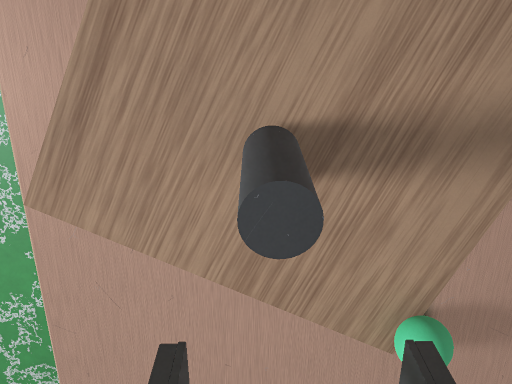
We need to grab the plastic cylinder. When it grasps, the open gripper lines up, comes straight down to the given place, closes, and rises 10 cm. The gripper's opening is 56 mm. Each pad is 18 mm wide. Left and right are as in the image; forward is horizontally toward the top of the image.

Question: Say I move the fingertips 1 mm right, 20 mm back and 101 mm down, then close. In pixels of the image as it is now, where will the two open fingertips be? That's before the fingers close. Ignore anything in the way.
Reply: (221, 247) and (333, 246)

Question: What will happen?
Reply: It slips out as the fingers close.

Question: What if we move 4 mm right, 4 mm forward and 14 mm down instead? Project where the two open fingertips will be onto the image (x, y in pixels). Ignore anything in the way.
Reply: (209, 320) and (402, 318)

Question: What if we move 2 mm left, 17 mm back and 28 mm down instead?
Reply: (198, 344) and (364, 343)

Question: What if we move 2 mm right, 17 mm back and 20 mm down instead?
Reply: (207, 362) and (382, 361)
